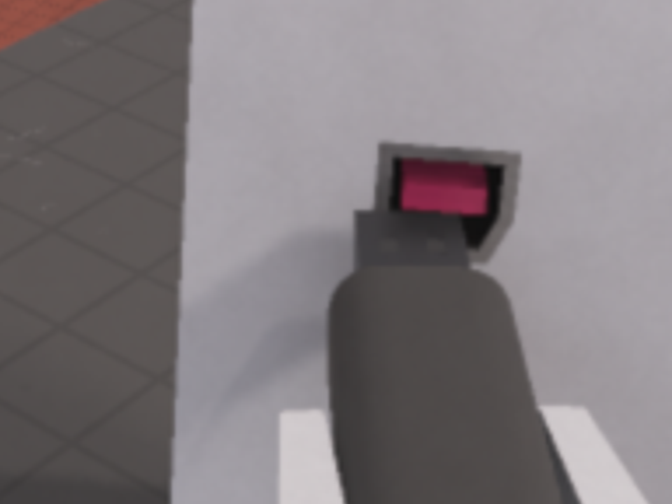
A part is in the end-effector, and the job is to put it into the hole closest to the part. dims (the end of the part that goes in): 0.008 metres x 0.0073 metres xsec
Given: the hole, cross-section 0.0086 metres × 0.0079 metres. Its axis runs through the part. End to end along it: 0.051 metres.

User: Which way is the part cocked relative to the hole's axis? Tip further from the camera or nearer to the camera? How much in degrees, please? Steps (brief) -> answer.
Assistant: If it were straight, the part would be seen about 33° from end-on
It's seen about 29° from end-on
Its rear end leans 33 - 29 = 4° nearer to the camera, so its tip points further from the camera
So: 4° further
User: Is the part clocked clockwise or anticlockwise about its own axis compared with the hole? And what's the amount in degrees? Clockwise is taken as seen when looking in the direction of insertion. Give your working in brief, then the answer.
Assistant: Across its tip, its midline runs from (352, 251) to (456, 253)
Matched to the hole, that would run from (352, 249) to (456, 255)
So it's rolled about 3° anticlockwise
So: 3° anticlockwise
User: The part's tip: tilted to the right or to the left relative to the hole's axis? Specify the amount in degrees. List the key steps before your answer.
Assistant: Tip at (404, 252)
20 mm back along its center line: (427, 398)
If it were straight, that would be at (413, 414)
The difference has a component of 15.4 px to the right
At about 14.93 px/mm, that's 15.4 / 14.93 = 1.0 mm
Its rear end leans asin(1.0 / 20) = 3° that way, so its tip points to the left
So: 3° left
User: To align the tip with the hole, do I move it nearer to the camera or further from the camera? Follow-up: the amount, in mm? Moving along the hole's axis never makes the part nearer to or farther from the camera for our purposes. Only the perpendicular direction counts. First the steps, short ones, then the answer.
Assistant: Tip at (404, 252), hole at (444, 204)
Gap along the axis ≈ 2.5 mm
Pushed straight in, it lands at (403, 234)
Its miss has a component of 28.5 px further from the camera
Scale that way ≈ 11.06 px/mm
Offset = 28.5 / 11.06 = 2.6 mm
So: 2.6 mm nearer
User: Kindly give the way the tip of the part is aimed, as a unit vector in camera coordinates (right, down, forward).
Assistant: [0.06, -0.30, 0.95]
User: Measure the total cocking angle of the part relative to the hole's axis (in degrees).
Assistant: 4
